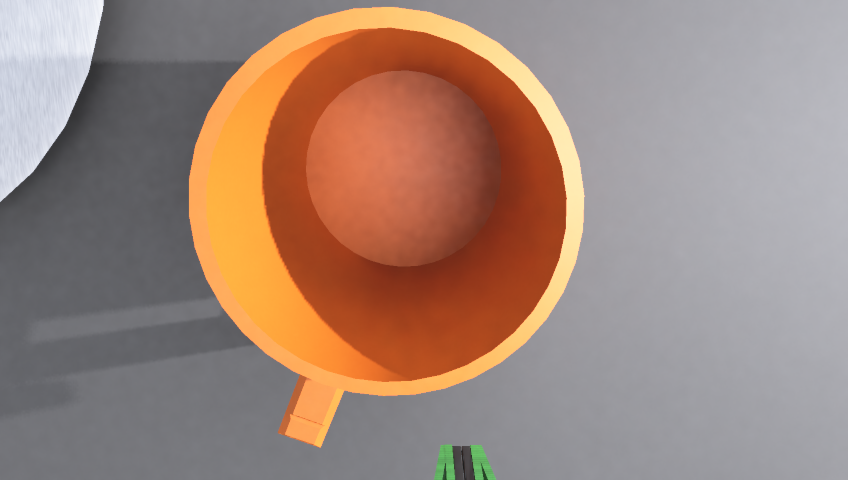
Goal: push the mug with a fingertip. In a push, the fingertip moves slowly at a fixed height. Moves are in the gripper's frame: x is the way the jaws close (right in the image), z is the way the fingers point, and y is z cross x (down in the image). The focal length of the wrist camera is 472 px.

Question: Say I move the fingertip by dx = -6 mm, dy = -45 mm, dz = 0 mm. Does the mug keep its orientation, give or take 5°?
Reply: No

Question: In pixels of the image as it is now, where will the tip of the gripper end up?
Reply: (439, 291)

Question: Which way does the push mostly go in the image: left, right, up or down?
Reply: up

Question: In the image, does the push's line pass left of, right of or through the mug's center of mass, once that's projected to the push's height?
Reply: Right of it
